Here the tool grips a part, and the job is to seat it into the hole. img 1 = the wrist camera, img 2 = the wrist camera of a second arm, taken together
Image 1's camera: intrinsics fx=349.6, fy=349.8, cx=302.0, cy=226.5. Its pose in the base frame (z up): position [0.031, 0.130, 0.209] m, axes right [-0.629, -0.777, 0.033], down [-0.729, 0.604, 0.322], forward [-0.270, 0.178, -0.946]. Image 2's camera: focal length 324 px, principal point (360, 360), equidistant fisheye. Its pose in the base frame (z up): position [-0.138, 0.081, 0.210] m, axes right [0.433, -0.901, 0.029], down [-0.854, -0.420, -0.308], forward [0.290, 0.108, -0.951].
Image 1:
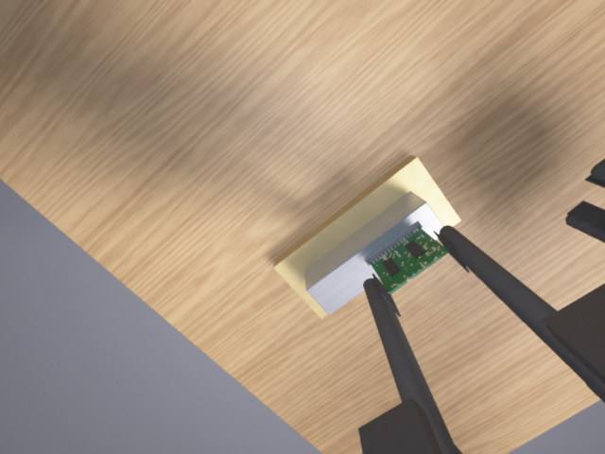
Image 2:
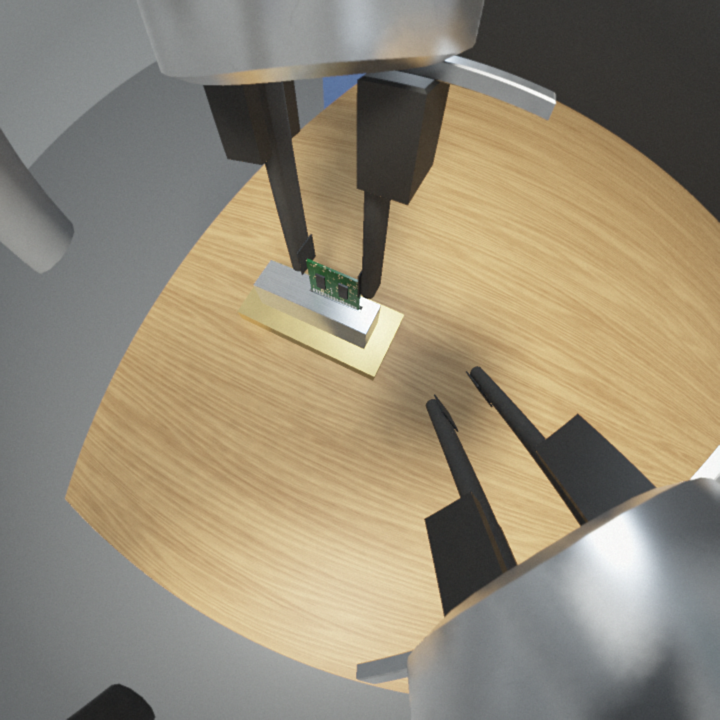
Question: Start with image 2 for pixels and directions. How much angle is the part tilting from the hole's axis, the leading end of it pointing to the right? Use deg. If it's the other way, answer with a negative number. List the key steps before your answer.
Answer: Leading end at (335, 299)
30 mm back along its center line: (334, 273)
If it were straight, that would be at (332, 272)
The difference has a component of 1.0 px to the right
At about 1.92 px/mm, that's 1.0 / 1.92 = 0.5 mm
Its back end leans asin(0.5 / 30) = 1° that way, so its leading end points to the left
Final answer: -1
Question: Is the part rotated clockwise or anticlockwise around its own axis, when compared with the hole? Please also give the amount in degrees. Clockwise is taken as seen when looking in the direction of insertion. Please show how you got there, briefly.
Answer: Across its leading end, its midline runs from (311, 289) to (358, 310)
Matched to the hole, that would run from (311, 289) to (358, 310)
So it's rolled about 0°
Final answer: 0°
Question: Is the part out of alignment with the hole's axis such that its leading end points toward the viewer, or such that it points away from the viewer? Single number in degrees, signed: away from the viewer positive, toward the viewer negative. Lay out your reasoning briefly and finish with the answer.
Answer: Leading end at (335, 299)
30 mm back along its center line: (334, 273)
If it were straight, that would be at (332, 272)
The difference has a component of 1.7 px toward the viewer
At about 1.59 px/mm, that's 1.7 / 1.59 = 1.1 mm
Its back end leans asin(1.1 / 30) = 2° that way, so its leading end points away from the viewer
Final answer: 2
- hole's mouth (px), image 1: (392, 243)
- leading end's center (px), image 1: (394, 245)
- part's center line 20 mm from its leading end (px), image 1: (408, 260)
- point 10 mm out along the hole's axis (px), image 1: (398, 250)
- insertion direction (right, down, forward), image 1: [-0.03, -0.32, 0.95]
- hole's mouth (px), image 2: (335, 298)
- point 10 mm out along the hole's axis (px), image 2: (335, 290)
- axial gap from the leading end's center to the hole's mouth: 0.7 mm
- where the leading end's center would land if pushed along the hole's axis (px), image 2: (335, 299)
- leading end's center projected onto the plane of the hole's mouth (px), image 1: (394, 245)
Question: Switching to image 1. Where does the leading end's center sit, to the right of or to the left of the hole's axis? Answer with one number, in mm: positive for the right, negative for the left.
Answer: 0.8
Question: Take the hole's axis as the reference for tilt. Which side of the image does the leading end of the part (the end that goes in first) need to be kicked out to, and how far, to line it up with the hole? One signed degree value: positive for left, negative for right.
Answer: -2°
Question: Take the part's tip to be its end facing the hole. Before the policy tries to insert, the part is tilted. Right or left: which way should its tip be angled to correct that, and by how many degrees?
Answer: Right, 2 degrees
